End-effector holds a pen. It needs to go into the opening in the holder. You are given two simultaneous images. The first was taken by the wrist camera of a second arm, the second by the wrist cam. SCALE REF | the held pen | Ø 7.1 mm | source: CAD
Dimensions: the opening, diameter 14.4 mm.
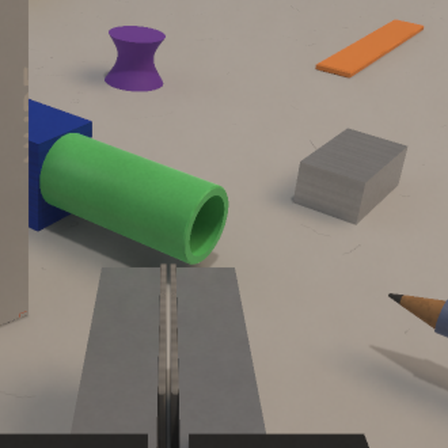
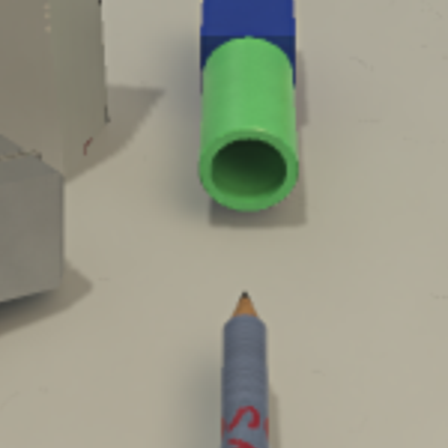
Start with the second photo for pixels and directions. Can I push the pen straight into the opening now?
Yes. It's lined up and straight, so guide it straight in.

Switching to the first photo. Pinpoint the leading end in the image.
[388, 294]

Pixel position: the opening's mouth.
[207, 225]

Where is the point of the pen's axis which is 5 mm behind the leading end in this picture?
[413, 304]

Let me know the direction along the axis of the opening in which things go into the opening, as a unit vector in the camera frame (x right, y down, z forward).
[-0.82, -0.34, 0.46]

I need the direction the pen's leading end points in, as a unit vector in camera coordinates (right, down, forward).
[-0.82, -0.34, 0.46]

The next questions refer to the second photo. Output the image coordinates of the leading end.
[244, 293]

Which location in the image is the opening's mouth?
[248, 170]

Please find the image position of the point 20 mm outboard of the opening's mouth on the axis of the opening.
[248, 226]

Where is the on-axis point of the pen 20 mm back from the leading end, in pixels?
[244, 367]

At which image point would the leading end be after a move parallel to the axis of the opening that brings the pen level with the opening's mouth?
[244, 165]

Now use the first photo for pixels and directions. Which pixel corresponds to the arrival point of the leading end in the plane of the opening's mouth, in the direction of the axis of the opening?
[206, 222]
